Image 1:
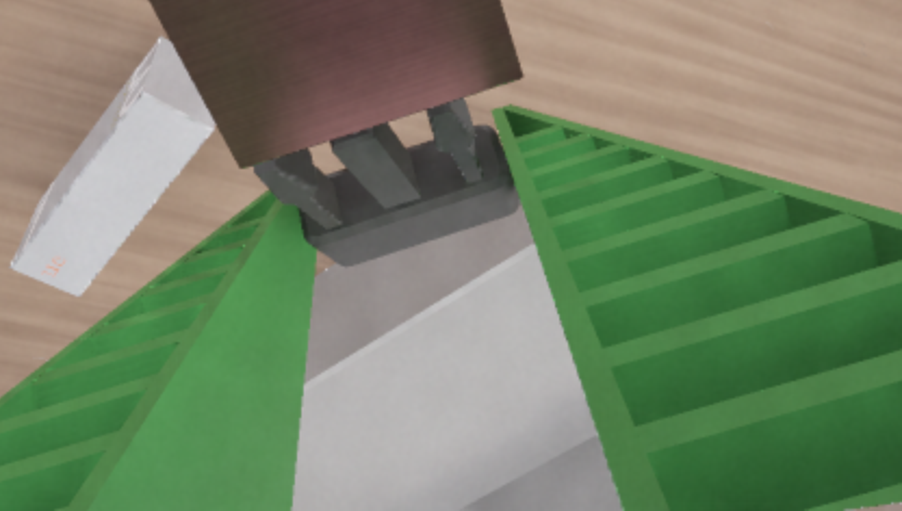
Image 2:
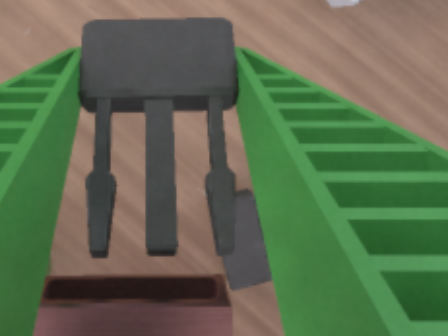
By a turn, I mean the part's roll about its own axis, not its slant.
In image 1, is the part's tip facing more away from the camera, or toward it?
toward
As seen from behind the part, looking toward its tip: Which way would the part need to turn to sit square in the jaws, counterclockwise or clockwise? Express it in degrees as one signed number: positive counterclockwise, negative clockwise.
0
